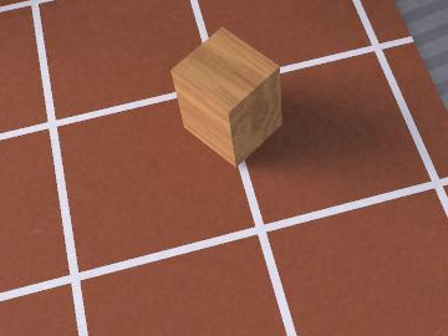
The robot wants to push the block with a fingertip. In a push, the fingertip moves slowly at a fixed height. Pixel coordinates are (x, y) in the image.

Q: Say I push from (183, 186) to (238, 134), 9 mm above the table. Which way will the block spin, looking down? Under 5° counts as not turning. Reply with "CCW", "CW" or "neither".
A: CCW
